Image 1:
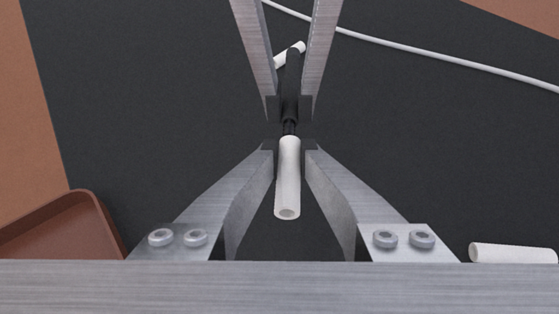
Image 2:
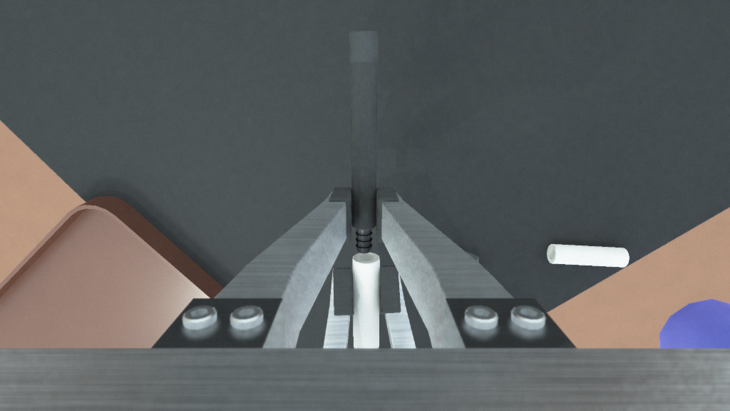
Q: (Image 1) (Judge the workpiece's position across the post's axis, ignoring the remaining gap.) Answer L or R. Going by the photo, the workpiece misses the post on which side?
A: R
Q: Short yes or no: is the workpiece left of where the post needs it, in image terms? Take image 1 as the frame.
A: No
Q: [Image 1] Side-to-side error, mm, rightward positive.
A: 1.1 mm
